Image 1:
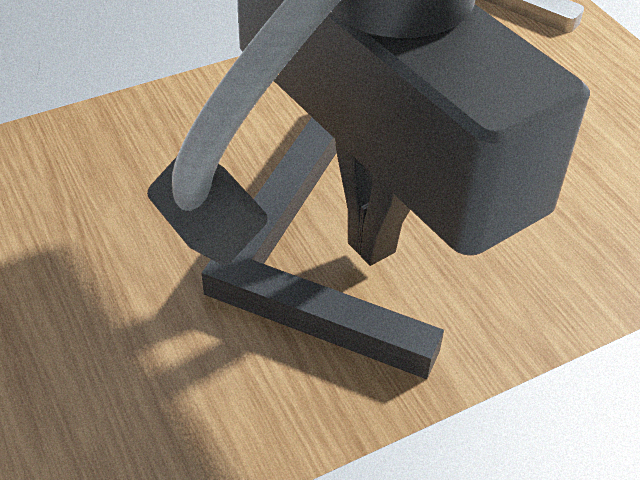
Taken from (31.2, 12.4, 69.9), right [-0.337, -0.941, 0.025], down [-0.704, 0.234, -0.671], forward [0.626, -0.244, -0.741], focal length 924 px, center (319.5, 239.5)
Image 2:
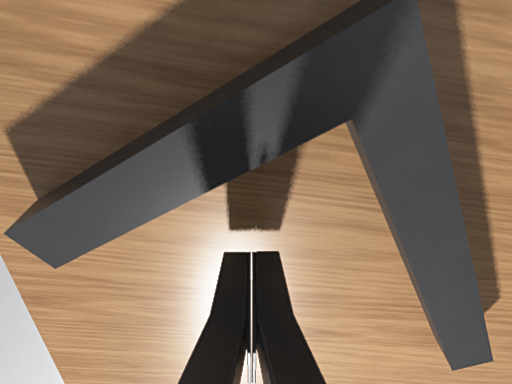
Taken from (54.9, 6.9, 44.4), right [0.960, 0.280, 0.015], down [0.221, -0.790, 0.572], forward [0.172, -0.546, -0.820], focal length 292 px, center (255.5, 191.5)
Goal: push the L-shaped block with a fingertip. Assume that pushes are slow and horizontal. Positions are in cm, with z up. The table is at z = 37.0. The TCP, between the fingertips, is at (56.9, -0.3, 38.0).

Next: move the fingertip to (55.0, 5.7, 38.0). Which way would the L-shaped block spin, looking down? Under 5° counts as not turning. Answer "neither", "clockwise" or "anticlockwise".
clockwise

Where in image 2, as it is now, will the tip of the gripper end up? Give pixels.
(236, 61)

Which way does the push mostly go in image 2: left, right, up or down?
up
